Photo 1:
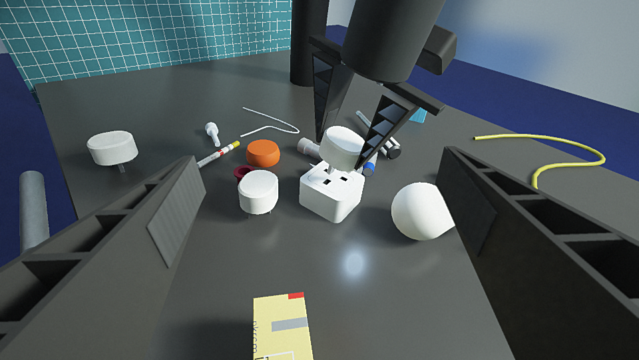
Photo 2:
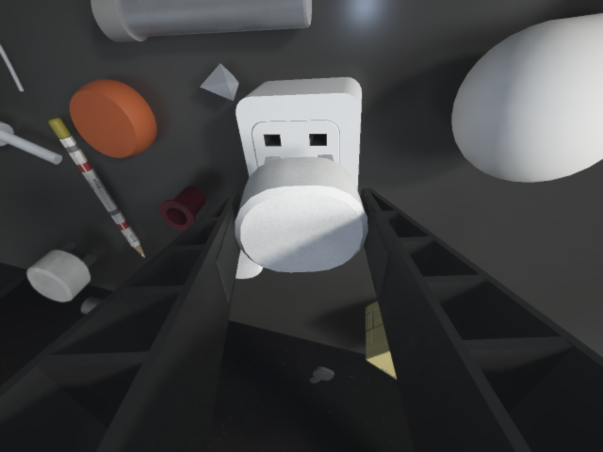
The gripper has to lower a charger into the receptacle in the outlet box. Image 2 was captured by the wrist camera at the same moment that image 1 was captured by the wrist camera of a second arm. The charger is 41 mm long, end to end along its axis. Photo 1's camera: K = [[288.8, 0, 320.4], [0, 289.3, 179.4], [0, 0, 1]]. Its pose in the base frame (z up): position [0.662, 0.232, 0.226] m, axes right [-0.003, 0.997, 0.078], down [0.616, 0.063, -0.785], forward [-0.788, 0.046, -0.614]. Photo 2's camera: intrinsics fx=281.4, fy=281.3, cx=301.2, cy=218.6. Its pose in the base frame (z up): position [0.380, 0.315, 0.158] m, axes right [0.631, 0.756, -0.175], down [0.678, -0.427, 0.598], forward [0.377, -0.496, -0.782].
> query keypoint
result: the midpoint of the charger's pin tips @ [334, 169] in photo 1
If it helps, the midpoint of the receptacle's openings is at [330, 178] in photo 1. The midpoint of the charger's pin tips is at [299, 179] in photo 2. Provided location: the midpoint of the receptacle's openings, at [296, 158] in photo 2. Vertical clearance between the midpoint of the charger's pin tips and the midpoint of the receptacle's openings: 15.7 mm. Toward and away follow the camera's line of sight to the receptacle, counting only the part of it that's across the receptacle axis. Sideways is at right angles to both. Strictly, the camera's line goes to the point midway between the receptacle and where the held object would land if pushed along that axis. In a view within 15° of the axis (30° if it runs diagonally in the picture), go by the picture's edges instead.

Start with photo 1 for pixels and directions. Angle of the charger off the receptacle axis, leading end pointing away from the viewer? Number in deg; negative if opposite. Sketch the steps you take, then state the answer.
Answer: Leading end at [334, 169]
30 mm back along its center line: [342, 147]
If it were straight, that would be at [337, 145]
The difference has a component of 1.3 px toward the viewer
At about 0.53 px/mm, that's 1.3 / 0.53 = 2.5 mm
Its rear end leans asin(2.5 / 30) = 5° that way, so its leading end points away from the viewer
Answer: 5
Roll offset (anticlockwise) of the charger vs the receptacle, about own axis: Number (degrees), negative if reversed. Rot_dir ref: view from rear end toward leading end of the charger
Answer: -3
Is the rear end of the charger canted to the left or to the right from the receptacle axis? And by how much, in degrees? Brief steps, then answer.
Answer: Leading end at [334, 169]
30 mm back along its center line: [342, 147]
If it were straight, that would be at [337, 145]
The difference has a component of 5.5 px to the right
At about 1.01 px/mm, that's 5.5 / 1.01 = 5.4 mm
Its rear end leans asin(5.4 / 30) = 10° that way, so its leading end points to the left
Answer: 10° right
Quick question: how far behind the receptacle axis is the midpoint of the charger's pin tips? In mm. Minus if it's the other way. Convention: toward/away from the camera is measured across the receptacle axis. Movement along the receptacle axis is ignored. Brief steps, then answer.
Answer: Photo 1: leading end at [334, 169], receptacle at [330, 178]
Photo 2: leading end at [299, 179], receptacle at [296, 158]
Let g be the gap along the axis, d the offset away from photo 1's camera, and s the offset to the right in photo 1
s ≈ 2.4 mm
In photo 1 it looks 9.9 mm out along the axis: 0.79 g + 0.61 d = 9.9
In photo 2 it looks 7.6 mm out along the axis: 0.46 g - 0.49 d - 0.74 s = 7.6
Solving: g = 15.8 mm, d = -4.3 mm
Answer: -4.3
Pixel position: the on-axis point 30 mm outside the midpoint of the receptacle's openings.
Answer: [333, 155]
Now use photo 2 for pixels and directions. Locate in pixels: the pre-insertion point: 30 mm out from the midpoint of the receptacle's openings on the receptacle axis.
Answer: [282, 190]
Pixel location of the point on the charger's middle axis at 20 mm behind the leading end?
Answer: [300, 202]
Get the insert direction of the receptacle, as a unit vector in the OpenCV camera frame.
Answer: [0.18, -0.60, 0.78]
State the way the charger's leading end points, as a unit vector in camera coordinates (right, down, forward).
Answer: [-0.02, -0.58, 0.81]
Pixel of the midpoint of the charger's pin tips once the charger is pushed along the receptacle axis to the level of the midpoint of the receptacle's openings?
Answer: [305, 163]
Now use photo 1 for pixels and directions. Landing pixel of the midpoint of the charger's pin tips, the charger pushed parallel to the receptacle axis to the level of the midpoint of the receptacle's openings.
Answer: [332, 181]
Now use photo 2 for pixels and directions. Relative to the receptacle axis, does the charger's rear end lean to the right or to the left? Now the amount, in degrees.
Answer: 10° right
